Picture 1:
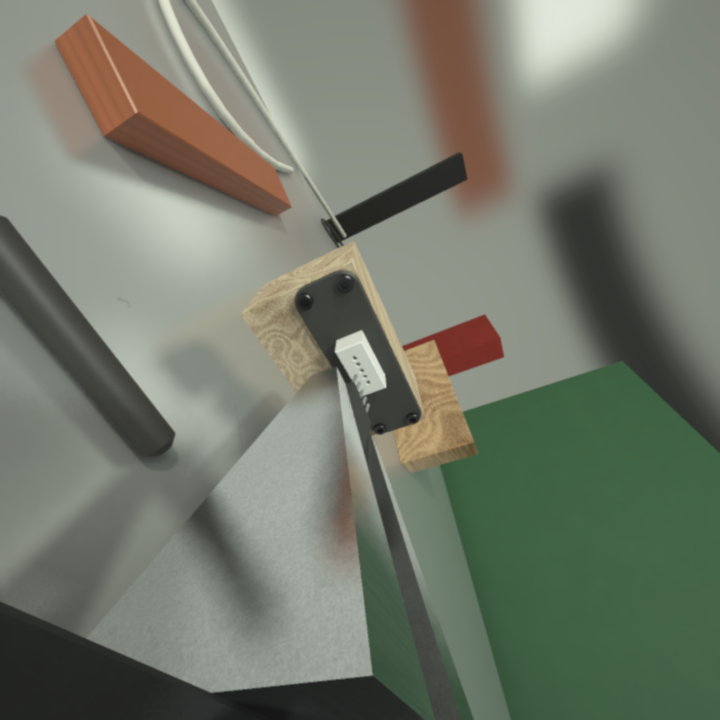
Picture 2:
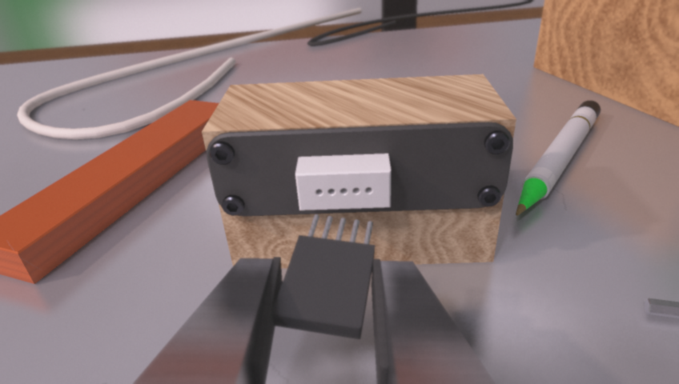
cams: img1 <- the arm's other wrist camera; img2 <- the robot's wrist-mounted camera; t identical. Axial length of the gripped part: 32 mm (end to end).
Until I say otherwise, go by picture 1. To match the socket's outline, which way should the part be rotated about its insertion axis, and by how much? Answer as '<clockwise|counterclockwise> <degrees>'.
counterclockwise 4
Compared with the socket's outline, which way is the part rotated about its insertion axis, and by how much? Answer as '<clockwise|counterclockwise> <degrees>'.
clockwise 4
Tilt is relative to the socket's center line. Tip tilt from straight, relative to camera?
6° away from the camera.
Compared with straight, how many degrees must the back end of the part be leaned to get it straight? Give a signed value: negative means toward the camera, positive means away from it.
+6°
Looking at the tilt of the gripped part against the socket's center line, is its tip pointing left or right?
right
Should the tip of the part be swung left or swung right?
It should be swung left.
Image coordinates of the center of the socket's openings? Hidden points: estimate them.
(361, 370)
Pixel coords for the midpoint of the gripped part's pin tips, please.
(362, 390)
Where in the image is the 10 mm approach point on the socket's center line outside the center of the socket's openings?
(361, 384)
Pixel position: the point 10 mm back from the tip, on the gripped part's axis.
(357, 404)
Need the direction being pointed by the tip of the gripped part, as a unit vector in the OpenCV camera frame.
[0.19, -0.44, 0.88]
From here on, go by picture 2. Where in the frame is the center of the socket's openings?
(343, 191)
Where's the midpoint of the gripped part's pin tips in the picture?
(343, 219)
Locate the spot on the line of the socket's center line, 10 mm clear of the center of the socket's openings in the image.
(343, 211)
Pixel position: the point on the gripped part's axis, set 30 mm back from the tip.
(318, 317)
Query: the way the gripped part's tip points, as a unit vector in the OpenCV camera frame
[0.17, -0.64, 0.75]
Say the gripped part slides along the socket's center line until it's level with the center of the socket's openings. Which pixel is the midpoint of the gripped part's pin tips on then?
(343, 190)
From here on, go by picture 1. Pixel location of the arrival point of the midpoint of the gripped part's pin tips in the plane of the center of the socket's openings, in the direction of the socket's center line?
(362, 370)
